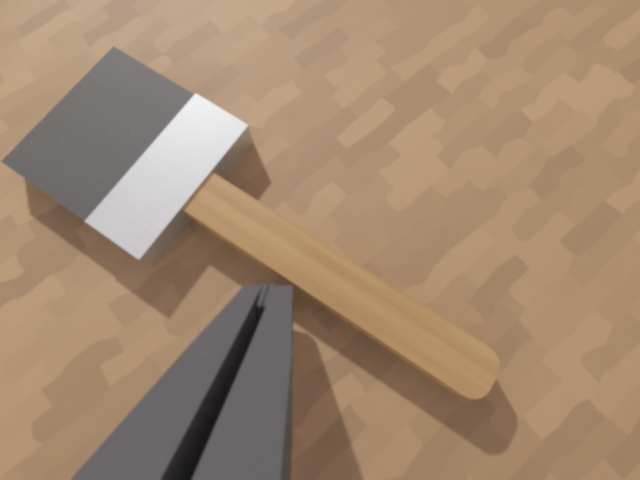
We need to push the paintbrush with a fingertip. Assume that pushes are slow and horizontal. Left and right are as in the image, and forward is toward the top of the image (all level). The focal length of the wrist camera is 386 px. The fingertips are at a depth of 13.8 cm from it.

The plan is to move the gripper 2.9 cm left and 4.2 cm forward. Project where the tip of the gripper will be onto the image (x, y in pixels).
[200, 191]

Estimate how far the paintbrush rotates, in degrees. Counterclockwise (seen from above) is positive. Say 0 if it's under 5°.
11
